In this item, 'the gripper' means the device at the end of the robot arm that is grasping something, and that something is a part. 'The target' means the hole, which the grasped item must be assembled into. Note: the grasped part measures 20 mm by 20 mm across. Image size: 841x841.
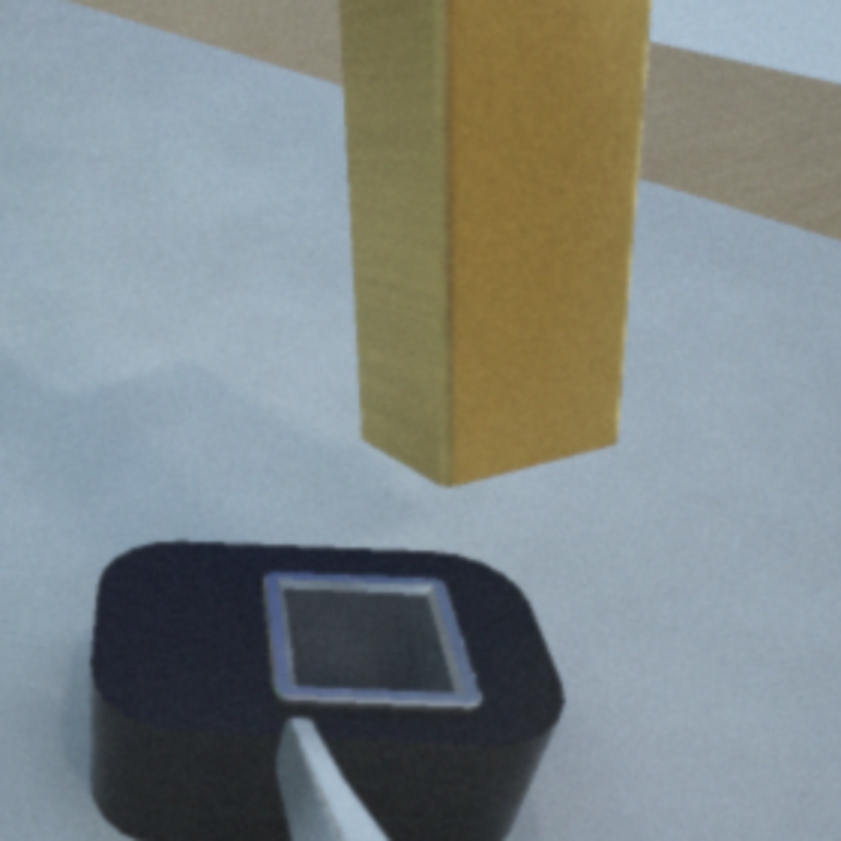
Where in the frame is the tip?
x=482, y=439
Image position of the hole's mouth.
x=366, y=633
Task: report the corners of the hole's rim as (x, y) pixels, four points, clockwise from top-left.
x=284, y=583, x=428, y=589, x=457, y=688, x=296, y=682
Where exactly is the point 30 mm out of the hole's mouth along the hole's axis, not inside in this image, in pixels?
x=411, y=439
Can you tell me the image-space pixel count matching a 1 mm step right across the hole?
7.4
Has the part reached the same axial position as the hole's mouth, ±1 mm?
No
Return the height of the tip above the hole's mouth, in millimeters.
35.1 mm
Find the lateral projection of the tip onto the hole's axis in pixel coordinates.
x=421, y=400
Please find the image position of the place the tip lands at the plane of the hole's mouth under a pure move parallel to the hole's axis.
x=413, y=676
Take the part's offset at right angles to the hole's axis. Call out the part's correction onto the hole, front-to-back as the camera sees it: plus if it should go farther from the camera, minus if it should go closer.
+6.5 mm
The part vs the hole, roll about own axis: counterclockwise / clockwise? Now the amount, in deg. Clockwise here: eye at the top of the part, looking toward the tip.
Counterclockwise, 17°
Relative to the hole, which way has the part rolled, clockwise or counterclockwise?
Counterclockwise
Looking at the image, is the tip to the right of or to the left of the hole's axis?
Right
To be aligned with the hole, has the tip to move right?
No
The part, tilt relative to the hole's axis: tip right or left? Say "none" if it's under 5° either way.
Right
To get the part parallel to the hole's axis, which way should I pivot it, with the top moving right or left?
Right
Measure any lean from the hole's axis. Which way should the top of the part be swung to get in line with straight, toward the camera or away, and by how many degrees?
Toward the camera, 8°
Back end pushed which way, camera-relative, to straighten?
Toward the camera.
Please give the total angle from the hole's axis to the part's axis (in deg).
16°
